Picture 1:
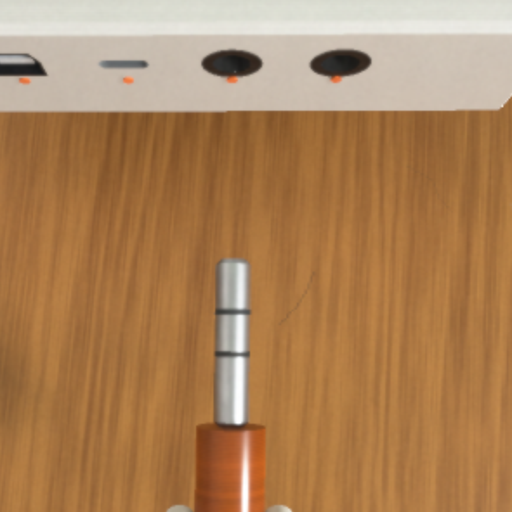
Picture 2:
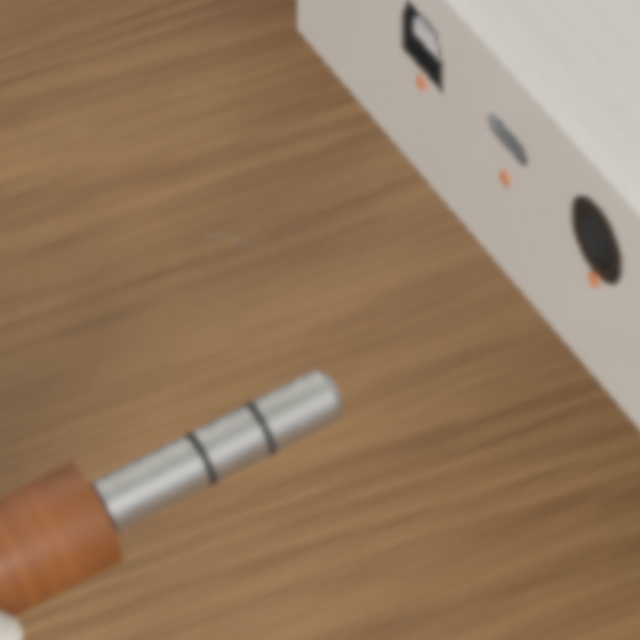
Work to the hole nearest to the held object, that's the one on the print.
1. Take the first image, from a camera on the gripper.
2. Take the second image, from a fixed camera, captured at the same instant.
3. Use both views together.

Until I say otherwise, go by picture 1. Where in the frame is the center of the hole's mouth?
(231, 63)
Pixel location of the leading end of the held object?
(233, 259)
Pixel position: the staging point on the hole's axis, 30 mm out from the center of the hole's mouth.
(232, 226)
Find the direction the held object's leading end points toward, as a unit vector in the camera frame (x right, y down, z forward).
[0.02, -1.00, 0.04]
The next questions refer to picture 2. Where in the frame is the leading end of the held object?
(333, 391)
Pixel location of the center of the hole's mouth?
(596, 240)
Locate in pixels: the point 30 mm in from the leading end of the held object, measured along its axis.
(95, 512)
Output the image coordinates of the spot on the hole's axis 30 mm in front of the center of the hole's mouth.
(366, 338)
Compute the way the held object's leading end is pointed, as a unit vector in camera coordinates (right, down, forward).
[0.86, -0.45, 0.22]
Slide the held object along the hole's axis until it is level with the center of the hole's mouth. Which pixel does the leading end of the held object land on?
(596, 278)
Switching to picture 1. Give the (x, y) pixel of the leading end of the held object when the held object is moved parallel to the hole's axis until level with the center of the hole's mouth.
(233, 78)
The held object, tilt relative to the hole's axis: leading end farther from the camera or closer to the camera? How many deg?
Closer, 6.7 degrees
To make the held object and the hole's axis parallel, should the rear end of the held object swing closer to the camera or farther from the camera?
Closer
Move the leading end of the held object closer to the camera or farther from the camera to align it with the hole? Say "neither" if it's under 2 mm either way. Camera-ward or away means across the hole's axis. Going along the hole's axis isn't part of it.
Closer
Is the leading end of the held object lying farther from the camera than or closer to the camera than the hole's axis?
Farther
